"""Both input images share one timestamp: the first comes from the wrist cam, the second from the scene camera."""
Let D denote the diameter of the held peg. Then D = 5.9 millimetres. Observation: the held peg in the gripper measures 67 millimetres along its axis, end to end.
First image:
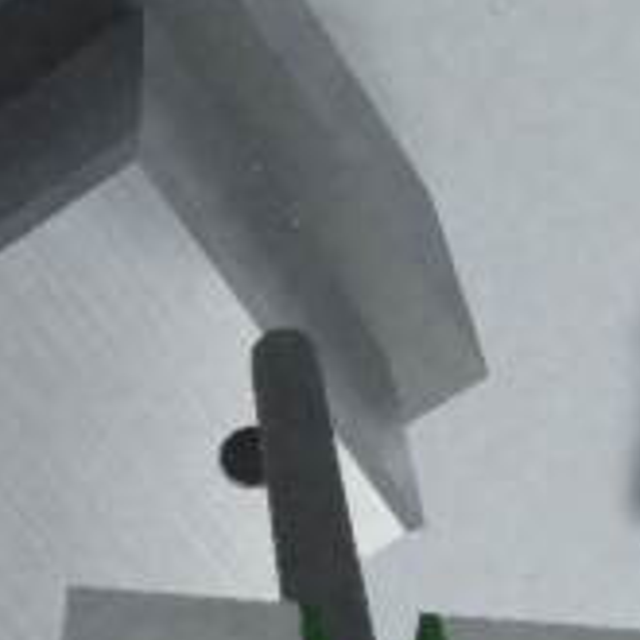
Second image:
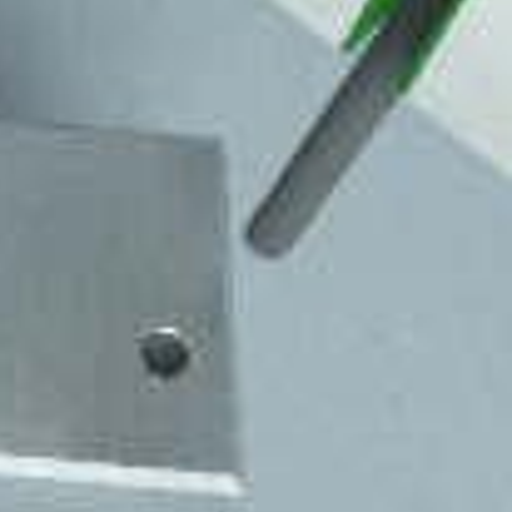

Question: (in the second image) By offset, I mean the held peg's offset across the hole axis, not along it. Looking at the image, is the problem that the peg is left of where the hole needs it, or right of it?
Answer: It's right of it.
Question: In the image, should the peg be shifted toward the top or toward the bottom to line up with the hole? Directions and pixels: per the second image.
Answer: Toward the bottom
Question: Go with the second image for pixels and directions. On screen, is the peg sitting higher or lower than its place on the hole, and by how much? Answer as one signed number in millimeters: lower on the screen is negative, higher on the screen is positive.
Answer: +10.4 mm
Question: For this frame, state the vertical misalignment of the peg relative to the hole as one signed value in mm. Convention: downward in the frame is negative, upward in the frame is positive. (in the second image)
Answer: +10.4 mm
